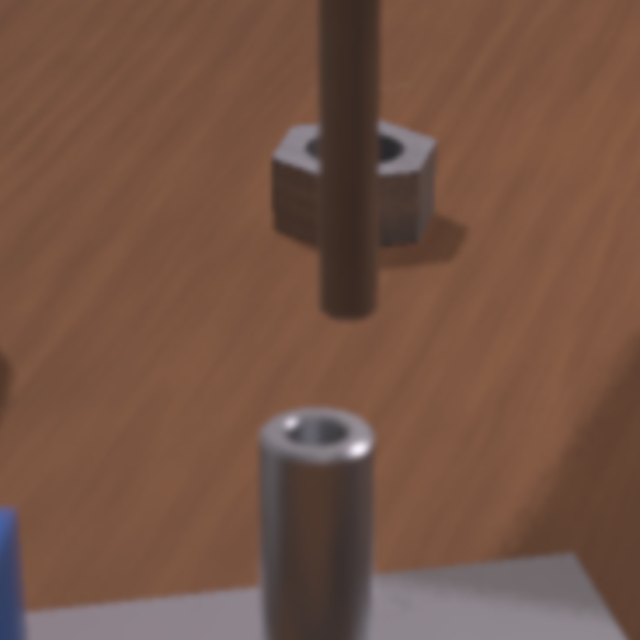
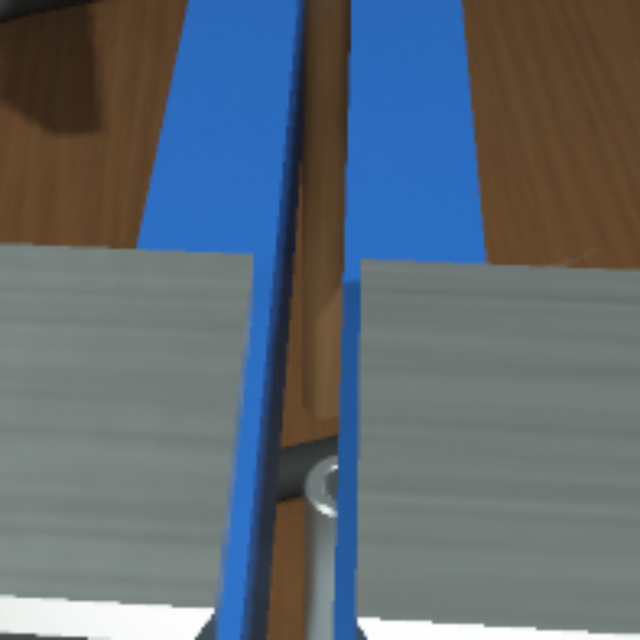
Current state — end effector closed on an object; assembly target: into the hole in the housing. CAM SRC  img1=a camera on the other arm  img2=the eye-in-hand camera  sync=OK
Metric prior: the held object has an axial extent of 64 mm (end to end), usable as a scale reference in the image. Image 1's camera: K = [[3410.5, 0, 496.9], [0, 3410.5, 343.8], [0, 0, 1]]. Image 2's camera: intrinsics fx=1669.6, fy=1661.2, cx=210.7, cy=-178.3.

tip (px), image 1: [347, 312]
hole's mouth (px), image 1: [316, 431]
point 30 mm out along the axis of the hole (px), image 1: [317, 23]
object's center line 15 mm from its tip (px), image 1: [349, 107]
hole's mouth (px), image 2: [346, 483]
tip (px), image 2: [324, 407]
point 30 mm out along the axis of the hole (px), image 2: [350, 228]
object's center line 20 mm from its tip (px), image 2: [325, 233]
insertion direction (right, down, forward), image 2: [0.02, 0.92, 0.40]
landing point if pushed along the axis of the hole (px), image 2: [323, 482]
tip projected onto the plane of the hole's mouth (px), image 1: [347, 435]
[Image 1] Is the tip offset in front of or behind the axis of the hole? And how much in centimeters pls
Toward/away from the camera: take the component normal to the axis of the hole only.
0.07 cm in front
